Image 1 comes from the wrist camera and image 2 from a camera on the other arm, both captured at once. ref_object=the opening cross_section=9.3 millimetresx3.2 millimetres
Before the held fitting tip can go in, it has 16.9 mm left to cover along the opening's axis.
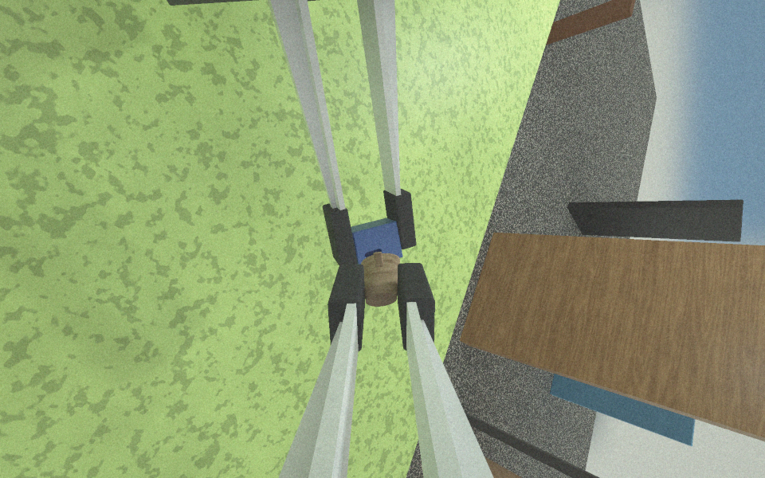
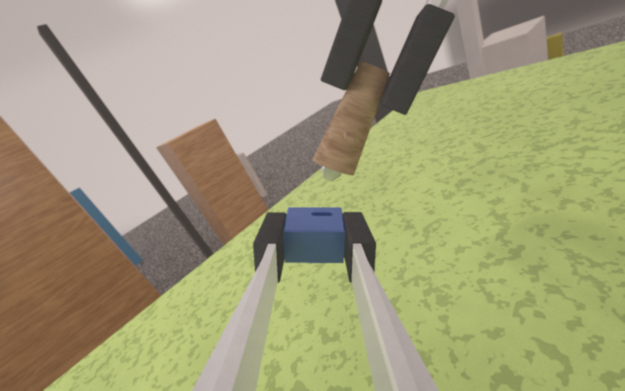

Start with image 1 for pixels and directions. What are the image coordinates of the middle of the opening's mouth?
(373, 253)

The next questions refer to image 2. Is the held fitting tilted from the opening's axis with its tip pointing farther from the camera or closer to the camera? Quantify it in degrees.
closer, 3°

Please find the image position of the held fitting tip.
(328, 179)

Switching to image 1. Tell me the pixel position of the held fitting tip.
(380, 257)

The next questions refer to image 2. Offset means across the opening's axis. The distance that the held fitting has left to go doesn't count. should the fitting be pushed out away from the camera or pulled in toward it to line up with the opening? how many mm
pushed out away from the camera, 2 mm

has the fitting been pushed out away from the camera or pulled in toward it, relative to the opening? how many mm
pulled in toward the camera, 2 mm

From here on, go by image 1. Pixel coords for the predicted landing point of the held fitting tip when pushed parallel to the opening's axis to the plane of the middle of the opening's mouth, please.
(368, 250)

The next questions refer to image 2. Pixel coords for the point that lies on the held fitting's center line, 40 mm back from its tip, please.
(370, 77)

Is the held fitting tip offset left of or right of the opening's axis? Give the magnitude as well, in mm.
right, 2 mm

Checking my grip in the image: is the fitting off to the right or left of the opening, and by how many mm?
Right, 2 mm

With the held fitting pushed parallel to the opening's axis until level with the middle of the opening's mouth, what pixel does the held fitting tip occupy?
(327, 216)

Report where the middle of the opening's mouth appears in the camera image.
(322, 213)

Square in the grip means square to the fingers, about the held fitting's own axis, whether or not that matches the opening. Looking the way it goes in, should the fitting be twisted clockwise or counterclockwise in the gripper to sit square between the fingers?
It should be twisted clockwise in the gripper.

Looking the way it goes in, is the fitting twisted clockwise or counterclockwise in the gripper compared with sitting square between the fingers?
It's twisted counterclockwise in the gripper.

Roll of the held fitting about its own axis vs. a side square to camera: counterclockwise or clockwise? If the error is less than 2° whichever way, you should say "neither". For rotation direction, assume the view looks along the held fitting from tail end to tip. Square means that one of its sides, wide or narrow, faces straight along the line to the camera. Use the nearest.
counterclockwise

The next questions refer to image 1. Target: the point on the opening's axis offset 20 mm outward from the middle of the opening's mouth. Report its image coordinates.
(388, 262)

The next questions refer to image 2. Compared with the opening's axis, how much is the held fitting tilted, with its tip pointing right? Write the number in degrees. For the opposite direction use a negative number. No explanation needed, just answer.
-21

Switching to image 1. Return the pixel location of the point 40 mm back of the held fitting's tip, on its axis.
(381, 295)

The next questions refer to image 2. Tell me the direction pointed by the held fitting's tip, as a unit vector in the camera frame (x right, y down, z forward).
[-0.34, 0.85, 0.39]

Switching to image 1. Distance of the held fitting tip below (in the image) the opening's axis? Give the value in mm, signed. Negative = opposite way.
-2

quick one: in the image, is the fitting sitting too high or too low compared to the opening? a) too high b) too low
a
